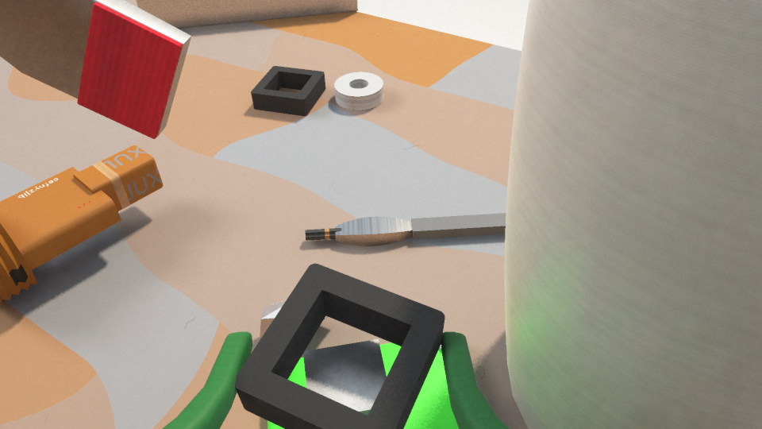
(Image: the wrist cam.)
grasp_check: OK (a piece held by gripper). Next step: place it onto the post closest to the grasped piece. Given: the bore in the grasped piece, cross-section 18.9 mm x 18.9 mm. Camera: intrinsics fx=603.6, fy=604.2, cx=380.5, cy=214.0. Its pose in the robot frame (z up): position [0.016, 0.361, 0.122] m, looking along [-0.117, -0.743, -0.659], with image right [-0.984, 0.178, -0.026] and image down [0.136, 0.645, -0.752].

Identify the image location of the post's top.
(346, 377)
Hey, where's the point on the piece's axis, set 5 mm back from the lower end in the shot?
(344, 360)
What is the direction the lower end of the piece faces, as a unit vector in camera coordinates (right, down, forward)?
[0.01, 0.65, 0.76]
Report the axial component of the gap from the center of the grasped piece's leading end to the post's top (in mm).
2.8 mm
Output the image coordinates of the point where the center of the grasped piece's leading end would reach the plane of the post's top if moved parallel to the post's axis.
(346, 380)
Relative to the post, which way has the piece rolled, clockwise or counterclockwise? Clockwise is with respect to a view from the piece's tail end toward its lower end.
clockwise
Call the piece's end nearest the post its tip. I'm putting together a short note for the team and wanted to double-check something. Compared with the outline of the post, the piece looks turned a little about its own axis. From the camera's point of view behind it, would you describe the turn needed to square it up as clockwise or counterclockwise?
Counterclockwise
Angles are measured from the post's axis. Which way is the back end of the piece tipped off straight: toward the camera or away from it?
The back end is tipped toward the camera.
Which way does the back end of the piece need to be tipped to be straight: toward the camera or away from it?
The back end needs to be tipped away from the camera.
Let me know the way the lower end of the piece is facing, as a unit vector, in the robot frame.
[-0.01, -0.14, -0.99]
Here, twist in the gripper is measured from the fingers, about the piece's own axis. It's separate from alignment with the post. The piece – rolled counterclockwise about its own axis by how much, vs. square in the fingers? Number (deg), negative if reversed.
-24.8
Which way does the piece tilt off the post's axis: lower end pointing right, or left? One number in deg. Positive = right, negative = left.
0.0
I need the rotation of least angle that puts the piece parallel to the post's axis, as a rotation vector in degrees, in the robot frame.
[8, 0, 0]
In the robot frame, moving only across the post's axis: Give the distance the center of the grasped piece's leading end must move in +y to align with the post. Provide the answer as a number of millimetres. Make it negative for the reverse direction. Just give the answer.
-0.8
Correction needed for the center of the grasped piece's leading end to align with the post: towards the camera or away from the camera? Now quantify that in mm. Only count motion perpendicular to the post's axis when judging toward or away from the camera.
away, 0.8 mm
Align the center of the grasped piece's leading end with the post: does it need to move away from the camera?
yes
